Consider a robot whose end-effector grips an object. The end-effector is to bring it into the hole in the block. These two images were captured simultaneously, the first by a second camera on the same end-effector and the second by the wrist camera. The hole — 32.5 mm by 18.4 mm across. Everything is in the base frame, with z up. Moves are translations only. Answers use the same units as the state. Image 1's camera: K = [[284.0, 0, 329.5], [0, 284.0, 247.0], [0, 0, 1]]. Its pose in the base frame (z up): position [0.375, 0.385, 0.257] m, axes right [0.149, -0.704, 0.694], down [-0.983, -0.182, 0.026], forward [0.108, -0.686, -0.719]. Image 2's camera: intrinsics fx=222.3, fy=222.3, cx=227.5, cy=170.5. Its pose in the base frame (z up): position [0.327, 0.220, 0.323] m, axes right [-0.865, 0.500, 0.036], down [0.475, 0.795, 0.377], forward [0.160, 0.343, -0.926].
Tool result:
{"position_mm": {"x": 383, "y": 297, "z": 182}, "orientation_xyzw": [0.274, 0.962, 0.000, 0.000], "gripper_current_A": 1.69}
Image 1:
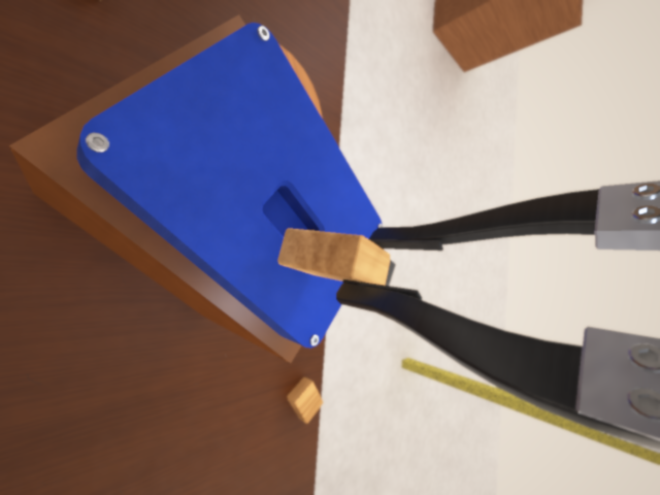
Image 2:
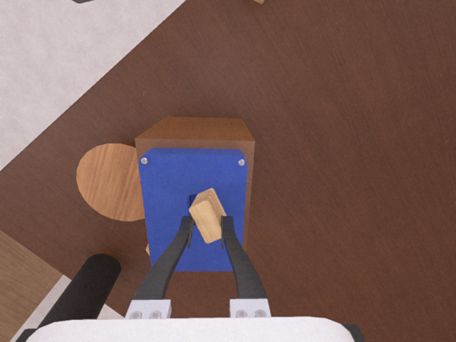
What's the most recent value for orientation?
[0.274, 0.962, 0.000, 0.000]
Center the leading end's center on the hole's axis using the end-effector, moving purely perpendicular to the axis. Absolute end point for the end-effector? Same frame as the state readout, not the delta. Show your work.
Now at {"x": 383, "y": 297, "z": 182}
Move by {"x": 15, "y": 2, "z": 0}
x: 383 + 15 = 398
y: 297 + 2 = 299
z: 182 + 0 = 182
Final answer: {"x": 398, "y": 299, "z": 182}
